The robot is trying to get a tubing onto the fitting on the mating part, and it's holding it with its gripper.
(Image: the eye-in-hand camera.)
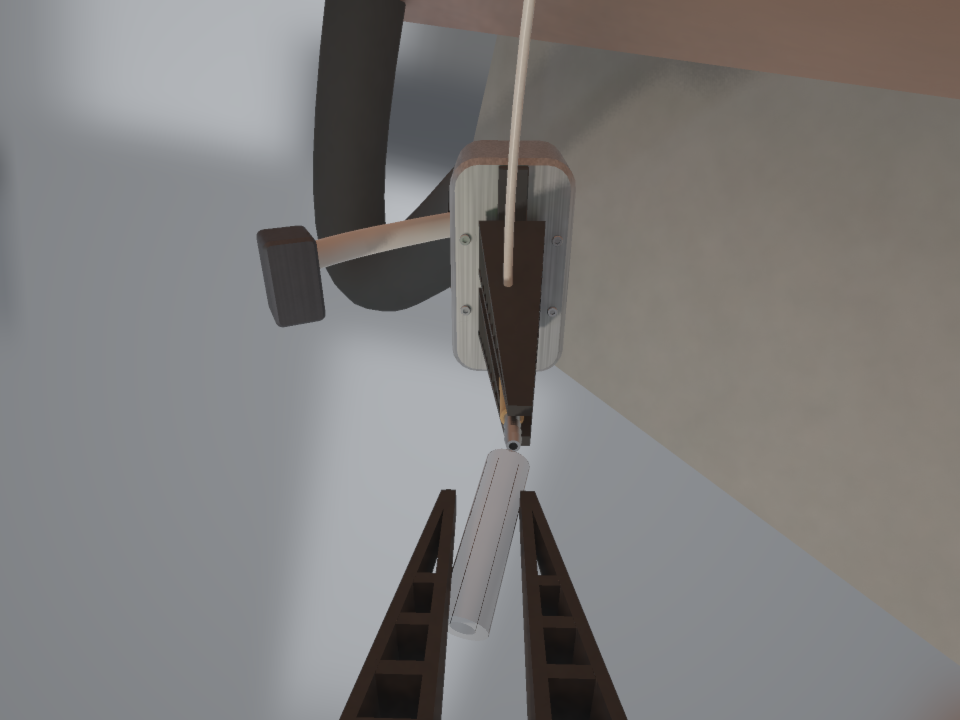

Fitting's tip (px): x=513, y=446
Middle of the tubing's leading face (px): x=508, y=461
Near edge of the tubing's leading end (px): x=506, y=448
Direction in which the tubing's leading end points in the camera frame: [0.25, -0.68, 0.68]
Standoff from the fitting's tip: 13 mm
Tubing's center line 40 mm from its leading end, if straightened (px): x=512, y=599
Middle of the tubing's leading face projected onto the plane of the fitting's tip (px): x=507, y=430

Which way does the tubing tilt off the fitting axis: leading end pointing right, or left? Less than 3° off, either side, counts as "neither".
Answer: Right

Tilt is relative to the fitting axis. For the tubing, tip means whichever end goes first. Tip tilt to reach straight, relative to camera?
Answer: 17° away from the camera.

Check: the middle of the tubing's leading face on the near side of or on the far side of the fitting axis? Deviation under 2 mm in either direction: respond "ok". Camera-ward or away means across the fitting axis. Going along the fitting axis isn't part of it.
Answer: Near side

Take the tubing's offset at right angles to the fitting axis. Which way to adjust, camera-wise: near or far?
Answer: Far.
